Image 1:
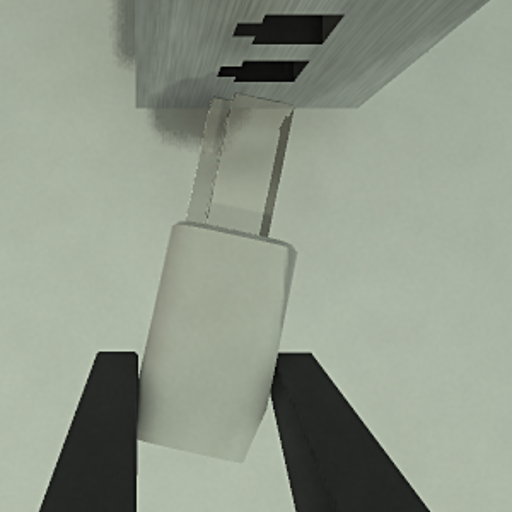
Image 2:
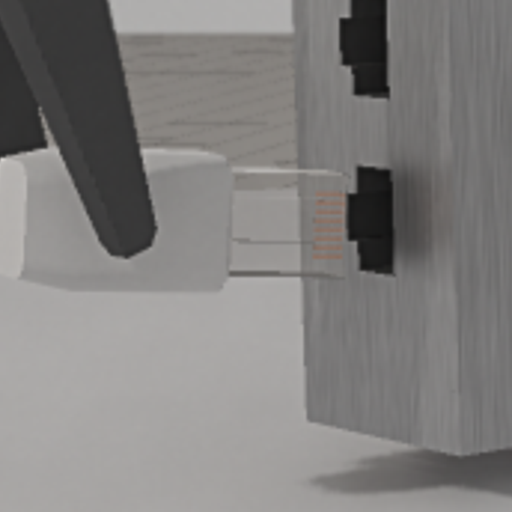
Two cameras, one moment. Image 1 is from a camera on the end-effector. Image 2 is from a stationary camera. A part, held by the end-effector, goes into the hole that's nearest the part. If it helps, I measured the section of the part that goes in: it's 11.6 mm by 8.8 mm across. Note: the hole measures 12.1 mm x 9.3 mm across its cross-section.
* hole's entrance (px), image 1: [270, 71]
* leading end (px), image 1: [258, 111]
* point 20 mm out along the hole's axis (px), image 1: [271, 249]
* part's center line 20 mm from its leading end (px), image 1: [222, 284]
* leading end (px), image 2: [336, 223]
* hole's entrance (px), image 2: [374, 220]
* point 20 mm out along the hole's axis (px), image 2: [226, 238]
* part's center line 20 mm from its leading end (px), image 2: [168, 220]
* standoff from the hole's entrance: 4.5 mm
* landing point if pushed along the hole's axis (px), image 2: [368, 219]
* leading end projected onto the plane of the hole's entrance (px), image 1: [258, 71]

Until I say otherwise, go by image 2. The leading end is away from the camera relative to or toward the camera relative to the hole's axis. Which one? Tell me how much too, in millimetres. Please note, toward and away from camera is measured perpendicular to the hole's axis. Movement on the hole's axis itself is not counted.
away, 1.3 mm

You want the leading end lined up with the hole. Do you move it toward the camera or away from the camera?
toward

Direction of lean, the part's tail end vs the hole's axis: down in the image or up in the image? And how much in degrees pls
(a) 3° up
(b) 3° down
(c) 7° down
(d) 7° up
d

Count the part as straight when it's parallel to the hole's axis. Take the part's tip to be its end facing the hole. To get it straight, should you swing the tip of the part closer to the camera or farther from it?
farther

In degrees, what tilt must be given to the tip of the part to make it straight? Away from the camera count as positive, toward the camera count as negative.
+11°

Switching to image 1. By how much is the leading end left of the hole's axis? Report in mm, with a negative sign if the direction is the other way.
+1.3

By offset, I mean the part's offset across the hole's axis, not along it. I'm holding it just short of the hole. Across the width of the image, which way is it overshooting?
To the left.
